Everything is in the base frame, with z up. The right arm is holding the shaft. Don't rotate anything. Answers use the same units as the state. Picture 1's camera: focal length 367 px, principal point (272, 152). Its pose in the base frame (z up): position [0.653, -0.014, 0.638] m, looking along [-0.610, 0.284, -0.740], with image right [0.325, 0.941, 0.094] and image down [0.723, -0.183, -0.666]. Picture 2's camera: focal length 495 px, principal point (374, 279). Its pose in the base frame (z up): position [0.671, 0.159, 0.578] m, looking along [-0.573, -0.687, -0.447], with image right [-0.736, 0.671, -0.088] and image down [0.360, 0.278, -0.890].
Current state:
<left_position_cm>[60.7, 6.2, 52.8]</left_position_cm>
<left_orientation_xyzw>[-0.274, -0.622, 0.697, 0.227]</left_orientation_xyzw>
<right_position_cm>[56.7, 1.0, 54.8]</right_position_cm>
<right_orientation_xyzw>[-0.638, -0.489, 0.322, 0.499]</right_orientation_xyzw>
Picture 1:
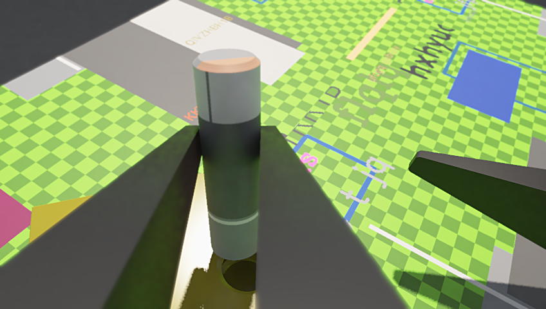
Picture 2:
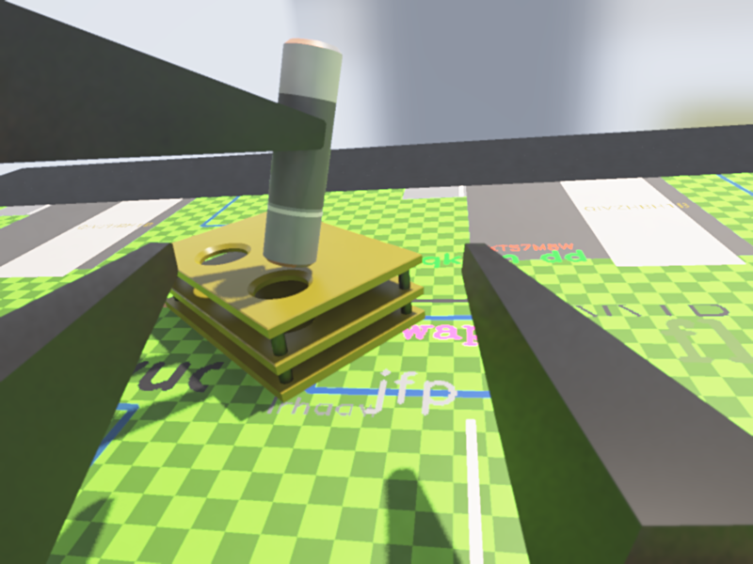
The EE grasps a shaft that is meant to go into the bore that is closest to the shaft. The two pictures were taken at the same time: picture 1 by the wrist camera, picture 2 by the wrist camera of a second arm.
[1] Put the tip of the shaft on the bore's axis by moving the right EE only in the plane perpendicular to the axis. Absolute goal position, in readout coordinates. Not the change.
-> [57.4, 1.3, 54.8]
